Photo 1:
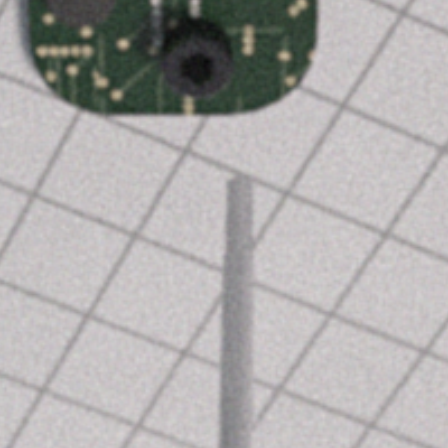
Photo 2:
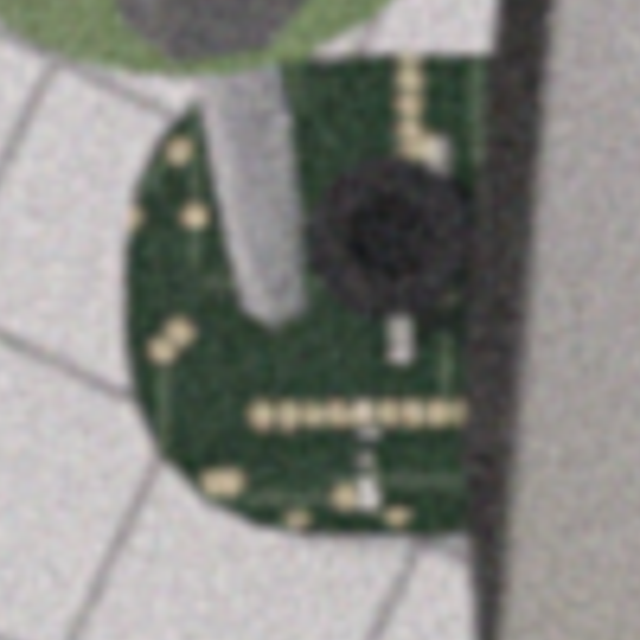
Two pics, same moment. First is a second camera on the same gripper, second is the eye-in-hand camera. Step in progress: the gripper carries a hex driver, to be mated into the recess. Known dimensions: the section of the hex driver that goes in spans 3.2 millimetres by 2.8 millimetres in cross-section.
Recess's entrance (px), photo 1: (197, 69)
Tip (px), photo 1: (239, 183)
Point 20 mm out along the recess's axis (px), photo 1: (201, 164)
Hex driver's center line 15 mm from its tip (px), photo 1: (237, 296)
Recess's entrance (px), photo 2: (388, 239)
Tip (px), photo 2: (274, 290)
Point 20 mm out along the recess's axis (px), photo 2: (363, 260)
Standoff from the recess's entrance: 25 mm
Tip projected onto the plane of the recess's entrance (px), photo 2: (314, 261)
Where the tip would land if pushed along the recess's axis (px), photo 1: (231, 61)
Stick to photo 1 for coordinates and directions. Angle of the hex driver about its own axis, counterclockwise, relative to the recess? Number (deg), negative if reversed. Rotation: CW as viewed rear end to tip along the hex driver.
0
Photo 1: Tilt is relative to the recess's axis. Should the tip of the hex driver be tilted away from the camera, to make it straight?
Yes
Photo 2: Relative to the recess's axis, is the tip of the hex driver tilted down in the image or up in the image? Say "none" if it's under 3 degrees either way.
Down
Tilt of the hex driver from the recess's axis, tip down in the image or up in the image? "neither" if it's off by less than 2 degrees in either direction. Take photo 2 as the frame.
Down
